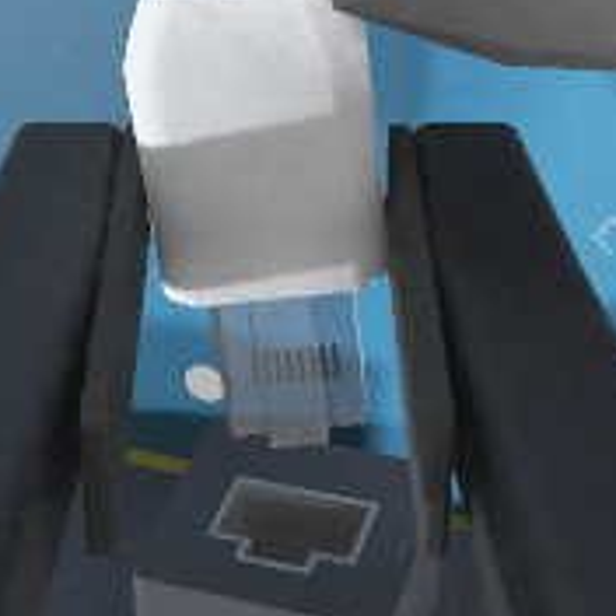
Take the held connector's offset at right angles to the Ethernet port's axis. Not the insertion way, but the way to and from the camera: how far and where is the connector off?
0.9 mm too far from the camera
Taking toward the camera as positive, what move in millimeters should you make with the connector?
0.9 mm
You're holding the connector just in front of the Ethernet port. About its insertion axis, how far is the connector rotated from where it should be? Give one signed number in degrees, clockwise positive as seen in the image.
-17.7°
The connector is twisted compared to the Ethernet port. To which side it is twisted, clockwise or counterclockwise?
Counterclockwise
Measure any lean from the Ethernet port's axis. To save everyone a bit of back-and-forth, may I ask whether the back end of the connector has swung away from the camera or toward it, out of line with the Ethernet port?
Away
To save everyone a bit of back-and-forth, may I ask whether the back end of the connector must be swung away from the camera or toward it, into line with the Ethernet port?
Toward
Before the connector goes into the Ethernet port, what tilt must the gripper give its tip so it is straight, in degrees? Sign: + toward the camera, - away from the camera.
-2.2°
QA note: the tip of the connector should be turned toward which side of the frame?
Left
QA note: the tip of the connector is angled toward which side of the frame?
Right
